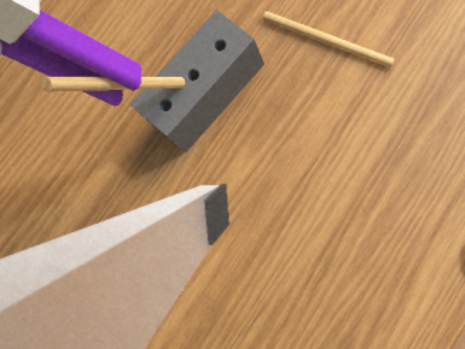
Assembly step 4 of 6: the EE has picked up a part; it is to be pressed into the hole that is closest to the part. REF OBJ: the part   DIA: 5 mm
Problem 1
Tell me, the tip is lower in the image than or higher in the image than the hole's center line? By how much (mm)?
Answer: lower, 4.5 mm
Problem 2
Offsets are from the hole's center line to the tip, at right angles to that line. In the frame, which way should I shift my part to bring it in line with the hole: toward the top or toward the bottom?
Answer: top
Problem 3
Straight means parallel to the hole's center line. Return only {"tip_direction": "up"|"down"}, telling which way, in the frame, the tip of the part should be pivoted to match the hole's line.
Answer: {"tip_direction": "down"}
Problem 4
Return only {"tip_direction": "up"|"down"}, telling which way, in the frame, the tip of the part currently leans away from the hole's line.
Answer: {"tip_direction": "up"}
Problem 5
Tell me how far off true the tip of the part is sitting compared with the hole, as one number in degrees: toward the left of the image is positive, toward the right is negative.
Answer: -22°
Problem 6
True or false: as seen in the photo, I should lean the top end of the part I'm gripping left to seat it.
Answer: False
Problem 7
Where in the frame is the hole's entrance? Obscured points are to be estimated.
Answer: (192, 74)
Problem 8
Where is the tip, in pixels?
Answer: (180, 82)
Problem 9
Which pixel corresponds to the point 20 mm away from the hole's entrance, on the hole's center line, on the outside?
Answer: (179, 56)
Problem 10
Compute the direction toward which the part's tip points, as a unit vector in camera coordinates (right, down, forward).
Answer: [0.38, -0.22, 0.90]
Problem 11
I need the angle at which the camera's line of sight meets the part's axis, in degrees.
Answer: 39°
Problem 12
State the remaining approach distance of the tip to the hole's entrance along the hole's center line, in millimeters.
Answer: 1.8 mm
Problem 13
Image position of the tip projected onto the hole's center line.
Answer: (191, 73)
